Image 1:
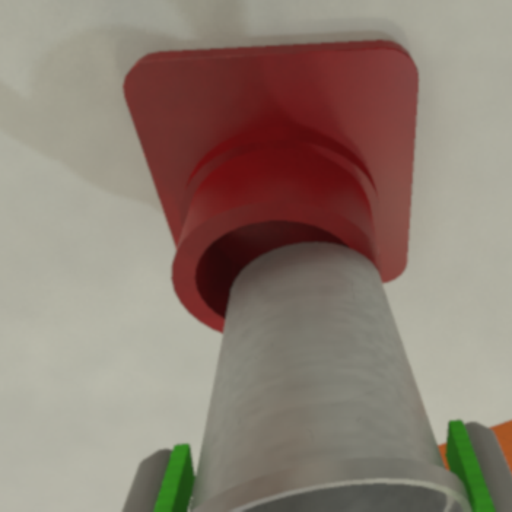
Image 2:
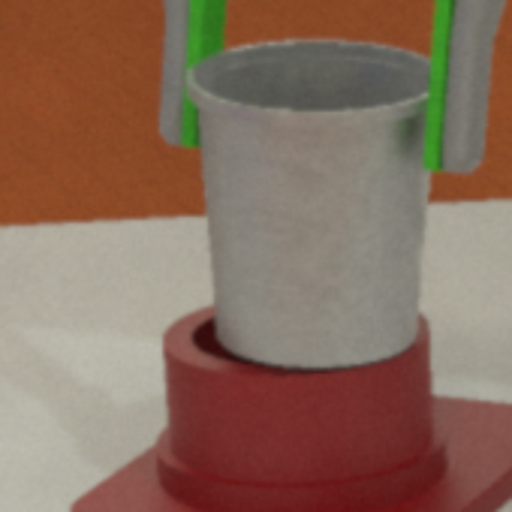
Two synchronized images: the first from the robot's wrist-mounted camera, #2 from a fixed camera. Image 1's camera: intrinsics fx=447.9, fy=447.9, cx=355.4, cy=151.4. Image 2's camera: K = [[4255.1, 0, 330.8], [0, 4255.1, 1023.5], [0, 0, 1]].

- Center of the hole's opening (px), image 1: (279, 281)
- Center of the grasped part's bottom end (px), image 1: (307, 297)
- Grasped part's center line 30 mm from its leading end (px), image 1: (320, 472)
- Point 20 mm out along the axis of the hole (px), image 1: (273, 383)
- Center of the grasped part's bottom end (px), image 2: (316, 333)
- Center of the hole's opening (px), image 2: (296, 332)
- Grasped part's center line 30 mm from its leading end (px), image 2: (316, 132)
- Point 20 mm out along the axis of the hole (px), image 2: (289, 200)
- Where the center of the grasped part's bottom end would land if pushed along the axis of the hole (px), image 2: (317, 343)
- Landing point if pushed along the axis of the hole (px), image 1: (307, 291)
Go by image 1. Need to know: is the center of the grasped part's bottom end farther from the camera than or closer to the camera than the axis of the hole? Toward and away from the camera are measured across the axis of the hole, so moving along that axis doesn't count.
Farther
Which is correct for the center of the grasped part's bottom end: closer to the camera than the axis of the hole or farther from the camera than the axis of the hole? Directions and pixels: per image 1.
Farther
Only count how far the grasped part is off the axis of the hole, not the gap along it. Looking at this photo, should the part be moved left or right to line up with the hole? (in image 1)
It should be moved left.
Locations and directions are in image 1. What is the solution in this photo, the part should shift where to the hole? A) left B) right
A
